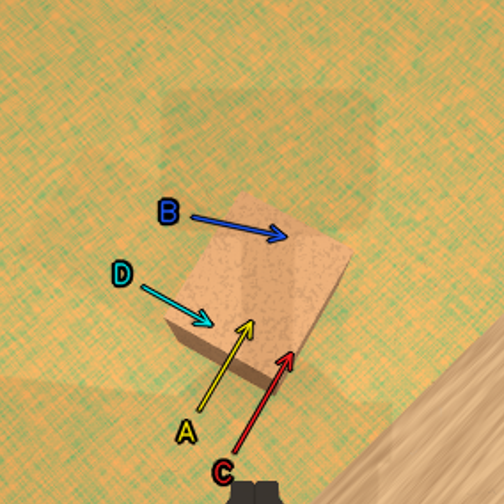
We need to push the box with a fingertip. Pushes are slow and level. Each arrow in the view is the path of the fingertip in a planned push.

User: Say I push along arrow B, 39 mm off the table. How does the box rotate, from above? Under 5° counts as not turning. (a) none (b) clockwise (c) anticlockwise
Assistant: b

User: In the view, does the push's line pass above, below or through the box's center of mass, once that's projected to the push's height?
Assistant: Above it

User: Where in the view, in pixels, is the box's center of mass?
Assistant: (259, 299)

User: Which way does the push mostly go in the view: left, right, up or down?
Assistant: right
